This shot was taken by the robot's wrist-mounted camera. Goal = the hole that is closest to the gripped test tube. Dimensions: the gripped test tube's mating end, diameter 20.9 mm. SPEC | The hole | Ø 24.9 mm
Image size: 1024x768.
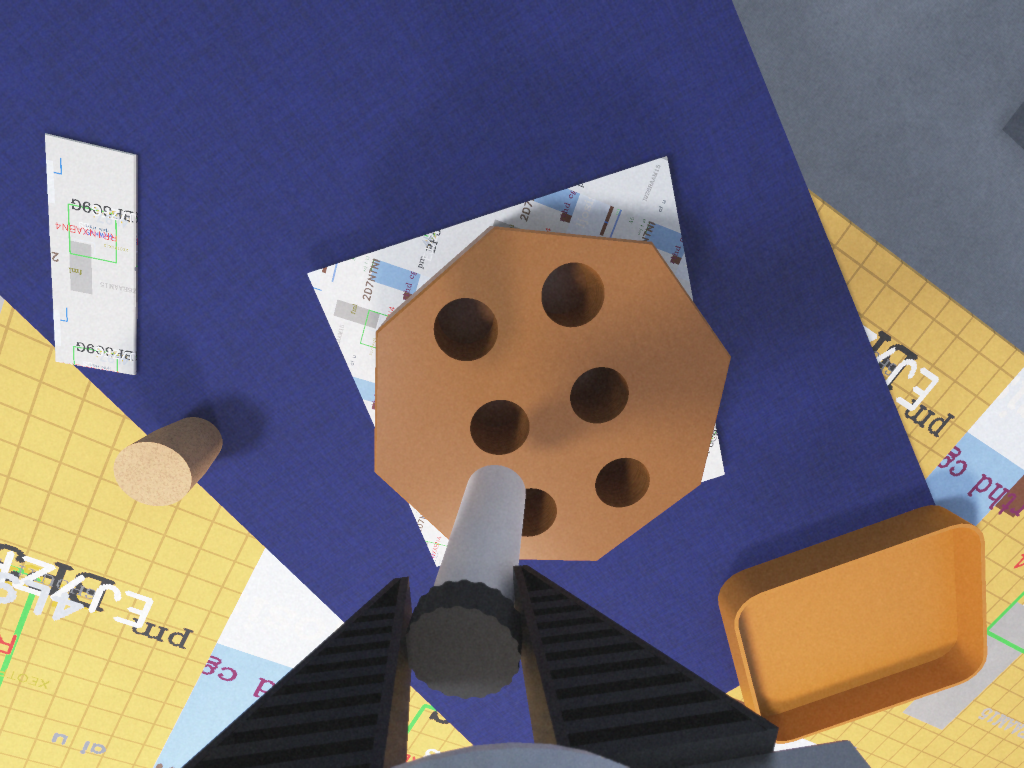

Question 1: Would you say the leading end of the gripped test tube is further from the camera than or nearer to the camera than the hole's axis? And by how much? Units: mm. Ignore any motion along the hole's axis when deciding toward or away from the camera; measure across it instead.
further, 8.2 mm
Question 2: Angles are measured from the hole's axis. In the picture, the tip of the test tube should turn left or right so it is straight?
left
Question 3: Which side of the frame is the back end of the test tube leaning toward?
Left
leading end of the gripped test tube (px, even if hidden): [496, 490]
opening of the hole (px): [500, 427]
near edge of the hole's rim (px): [496, 400]
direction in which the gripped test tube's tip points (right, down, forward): [0.08, -0.31, 0.95]
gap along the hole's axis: 34.8 mm
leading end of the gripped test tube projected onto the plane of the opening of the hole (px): [491, 447]
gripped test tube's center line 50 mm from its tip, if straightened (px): [508, 591]
